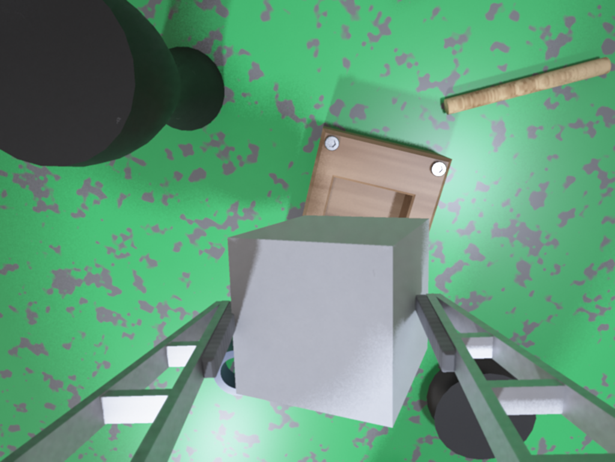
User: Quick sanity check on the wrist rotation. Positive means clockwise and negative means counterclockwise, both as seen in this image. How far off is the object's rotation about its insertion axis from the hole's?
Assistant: -16.1°
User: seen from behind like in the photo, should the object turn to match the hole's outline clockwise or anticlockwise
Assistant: clockwise
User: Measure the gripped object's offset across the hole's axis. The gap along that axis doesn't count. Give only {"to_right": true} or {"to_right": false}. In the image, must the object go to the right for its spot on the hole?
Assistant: {"to_right": true}
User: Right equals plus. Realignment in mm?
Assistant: 7 mm
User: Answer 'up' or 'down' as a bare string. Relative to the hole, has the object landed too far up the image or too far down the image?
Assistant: up
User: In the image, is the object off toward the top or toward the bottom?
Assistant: Top
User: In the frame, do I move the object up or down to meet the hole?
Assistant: down
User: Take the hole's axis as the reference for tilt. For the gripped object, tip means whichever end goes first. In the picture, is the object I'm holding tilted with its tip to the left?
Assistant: No
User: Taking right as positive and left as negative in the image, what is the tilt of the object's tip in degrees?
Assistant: 21.9°
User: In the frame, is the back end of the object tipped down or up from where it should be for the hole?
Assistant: up
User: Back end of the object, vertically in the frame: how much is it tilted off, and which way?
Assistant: 5.2°, up
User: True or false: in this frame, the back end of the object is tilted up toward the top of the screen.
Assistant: True
